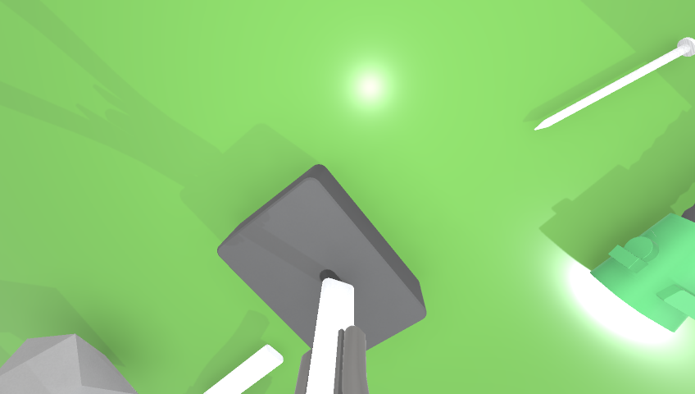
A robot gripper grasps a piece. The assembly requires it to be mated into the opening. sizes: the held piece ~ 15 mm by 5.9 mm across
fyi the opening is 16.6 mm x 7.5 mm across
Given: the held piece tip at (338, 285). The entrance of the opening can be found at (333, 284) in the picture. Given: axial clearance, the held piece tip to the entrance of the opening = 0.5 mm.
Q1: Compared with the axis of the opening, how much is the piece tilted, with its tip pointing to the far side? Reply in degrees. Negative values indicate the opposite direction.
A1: -1

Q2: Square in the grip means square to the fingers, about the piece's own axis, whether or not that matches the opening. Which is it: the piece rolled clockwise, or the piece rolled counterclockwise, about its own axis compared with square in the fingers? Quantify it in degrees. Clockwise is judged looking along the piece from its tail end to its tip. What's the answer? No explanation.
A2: 31° counterclockwise

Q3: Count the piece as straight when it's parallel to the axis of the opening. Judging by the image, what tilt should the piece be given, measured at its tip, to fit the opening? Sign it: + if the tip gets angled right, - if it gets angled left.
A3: 3°

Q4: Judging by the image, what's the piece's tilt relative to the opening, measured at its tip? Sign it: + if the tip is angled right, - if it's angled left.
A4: -3°

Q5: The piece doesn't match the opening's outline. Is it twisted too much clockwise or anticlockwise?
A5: anticlockwise

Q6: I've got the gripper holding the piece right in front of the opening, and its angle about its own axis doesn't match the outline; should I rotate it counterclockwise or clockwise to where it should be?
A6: Rotate it 31° clockwise.

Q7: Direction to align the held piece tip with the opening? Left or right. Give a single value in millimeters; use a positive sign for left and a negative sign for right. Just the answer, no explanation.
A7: +2.1

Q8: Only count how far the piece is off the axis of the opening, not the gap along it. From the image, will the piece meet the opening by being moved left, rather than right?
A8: Yes
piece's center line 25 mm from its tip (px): (335, 325)
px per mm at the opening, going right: 2.2
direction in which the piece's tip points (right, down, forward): [0.02, -0.36, 0.93]
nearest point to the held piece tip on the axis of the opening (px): (333, 284)
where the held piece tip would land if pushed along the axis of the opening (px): (338, 284)
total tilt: 3°
